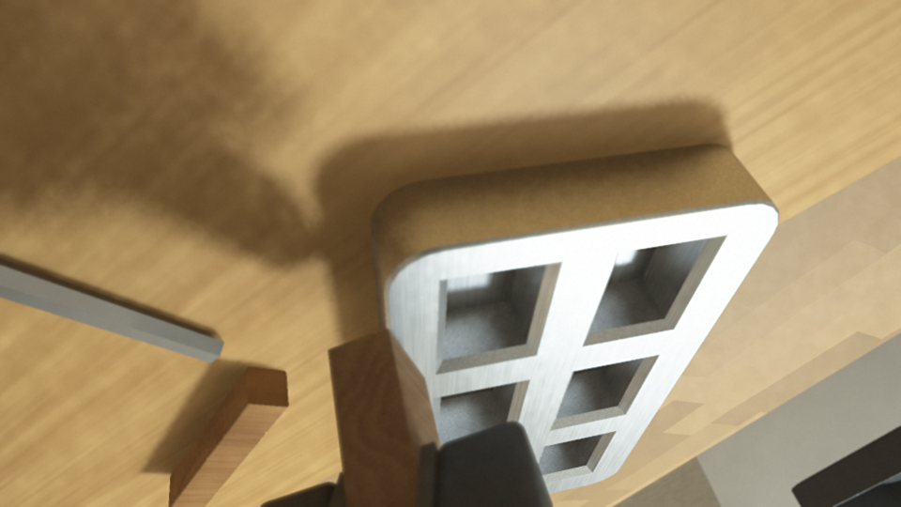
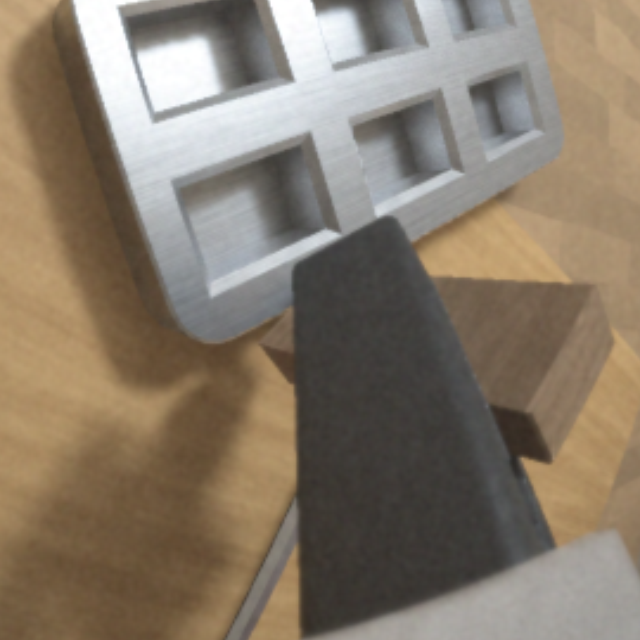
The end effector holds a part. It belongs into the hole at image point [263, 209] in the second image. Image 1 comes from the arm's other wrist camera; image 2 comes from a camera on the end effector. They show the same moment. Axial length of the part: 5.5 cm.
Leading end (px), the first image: x=379, y=362
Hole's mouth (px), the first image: x=494, y=322
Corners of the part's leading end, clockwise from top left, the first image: x=331, y=348, x=386, y=328, x=421, y=375, x=373, y=392
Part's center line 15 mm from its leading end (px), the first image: x=394, y=445
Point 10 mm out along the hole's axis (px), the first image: x=509, y=368
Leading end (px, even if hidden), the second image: x=307, y=325
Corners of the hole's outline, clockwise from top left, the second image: x=183, y=187, x=305, y=143, x=331, y=228, x=216, y=283
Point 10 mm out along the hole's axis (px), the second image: x=293, y=208
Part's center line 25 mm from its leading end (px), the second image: x=404, y=344
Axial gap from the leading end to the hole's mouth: 4.9 mm
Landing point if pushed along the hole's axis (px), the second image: x=293, y=321
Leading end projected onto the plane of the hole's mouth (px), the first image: x=375, y=339

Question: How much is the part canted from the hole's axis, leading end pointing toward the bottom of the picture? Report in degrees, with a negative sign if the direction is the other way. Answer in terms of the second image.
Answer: +0.6

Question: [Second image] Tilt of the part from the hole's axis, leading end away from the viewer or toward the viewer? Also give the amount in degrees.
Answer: Toward, 1.2 degrees

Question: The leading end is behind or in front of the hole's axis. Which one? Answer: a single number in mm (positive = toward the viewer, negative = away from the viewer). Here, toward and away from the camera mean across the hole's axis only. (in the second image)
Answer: -9.1

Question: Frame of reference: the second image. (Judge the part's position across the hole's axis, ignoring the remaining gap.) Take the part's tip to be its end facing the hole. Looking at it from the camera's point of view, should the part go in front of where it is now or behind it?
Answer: front

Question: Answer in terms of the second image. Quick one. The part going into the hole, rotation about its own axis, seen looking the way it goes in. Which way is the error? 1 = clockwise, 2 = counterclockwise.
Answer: 2
